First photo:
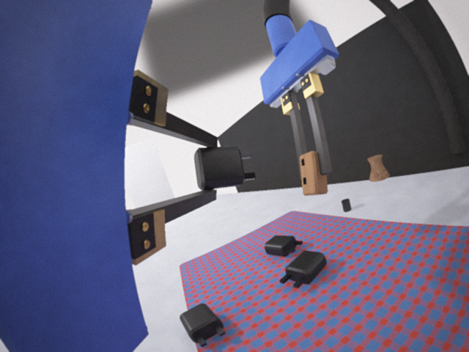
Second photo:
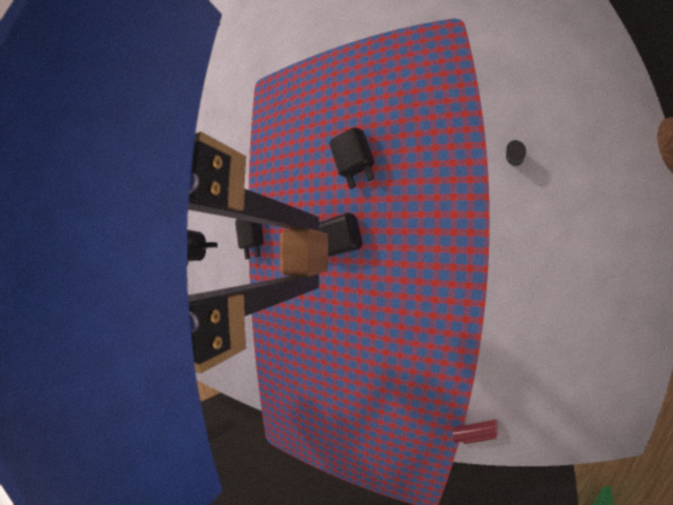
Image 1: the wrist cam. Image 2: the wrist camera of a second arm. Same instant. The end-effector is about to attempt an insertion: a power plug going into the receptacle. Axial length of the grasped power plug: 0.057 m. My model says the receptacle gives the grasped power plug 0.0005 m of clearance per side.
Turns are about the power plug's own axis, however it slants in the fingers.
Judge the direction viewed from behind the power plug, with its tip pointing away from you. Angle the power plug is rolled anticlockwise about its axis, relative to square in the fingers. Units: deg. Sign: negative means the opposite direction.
15.4

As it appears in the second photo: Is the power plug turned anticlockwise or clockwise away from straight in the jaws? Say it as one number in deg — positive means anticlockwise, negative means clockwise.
-15.4

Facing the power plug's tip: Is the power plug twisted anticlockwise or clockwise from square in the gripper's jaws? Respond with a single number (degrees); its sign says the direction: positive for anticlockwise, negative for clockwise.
-15.4
